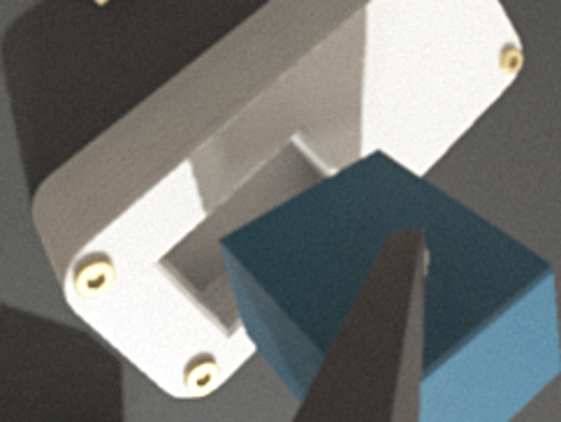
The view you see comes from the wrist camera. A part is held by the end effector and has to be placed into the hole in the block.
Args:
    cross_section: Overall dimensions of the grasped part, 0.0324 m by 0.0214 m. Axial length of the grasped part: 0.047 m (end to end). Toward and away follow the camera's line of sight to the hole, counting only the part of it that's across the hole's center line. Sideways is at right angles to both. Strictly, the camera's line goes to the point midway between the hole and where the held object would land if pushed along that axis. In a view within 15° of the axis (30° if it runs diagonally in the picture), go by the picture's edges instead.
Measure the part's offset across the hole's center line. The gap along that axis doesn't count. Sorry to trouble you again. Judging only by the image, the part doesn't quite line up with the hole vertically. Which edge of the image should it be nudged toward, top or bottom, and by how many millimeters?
Bottom, 5 mm
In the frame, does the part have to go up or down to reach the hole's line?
It has to go down in the frame.
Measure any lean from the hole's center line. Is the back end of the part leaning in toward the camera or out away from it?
away
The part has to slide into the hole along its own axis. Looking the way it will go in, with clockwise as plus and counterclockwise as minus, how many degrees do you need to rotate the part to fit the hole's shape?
-19°
